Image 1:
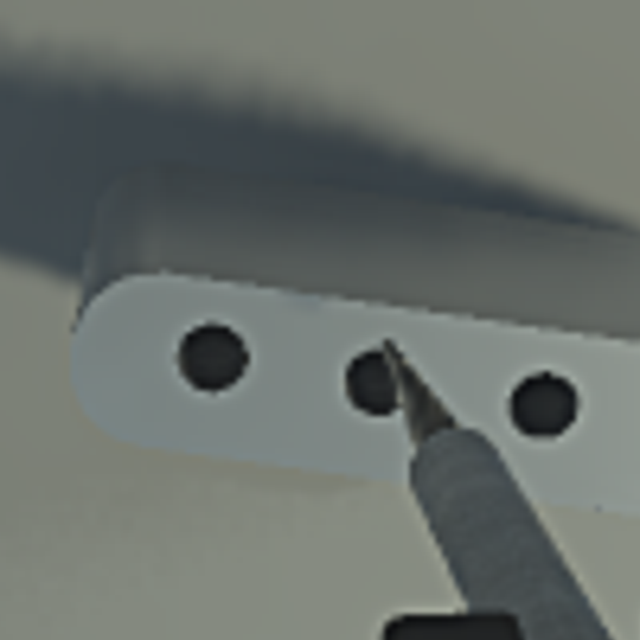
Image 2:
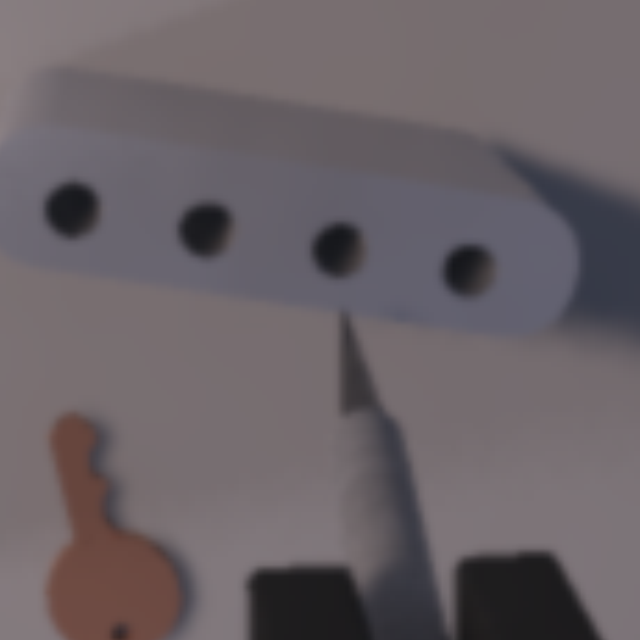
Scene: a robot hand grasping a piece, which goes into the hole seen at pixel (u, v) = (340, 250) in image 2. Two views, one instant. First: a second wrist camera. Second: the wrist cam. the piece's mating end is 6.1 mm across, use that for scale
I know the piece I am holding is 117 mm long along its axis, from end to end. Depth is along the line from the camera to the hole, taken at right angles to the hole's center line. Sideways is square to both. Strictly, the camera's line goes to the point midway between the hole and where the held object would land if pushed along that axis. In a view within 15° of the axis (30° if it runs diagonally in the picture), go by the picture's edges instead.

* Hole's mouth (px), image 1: (379, 382)
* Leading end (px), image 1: (387, 343)
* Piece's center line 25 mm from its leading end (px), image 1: (419, 404)
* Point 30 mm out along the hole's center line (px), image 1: (399, 471)
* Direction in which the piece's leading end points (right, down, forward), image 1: [-0.10, -0.27, 0.96]
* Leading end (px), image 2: (343, 313)
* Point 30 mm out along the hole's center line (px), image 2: (367, 306)
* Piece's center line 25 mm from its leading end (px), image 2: (355, 375)
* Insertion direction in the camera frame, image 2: [-0.05, -0.31, 0.95]
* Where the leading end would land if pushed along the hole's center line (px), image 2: (337, 298)
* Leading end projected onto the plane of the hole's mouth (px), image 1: (382, 322)
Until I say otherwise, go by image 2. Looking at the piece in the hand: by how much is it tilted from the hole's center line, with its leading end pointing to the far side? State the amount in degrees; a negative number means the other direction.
-1
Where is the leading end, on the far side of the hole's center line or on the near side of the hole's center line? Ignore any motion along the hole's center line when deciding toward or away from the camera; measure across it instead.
Far side
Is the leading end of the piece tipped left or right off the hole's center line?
Right
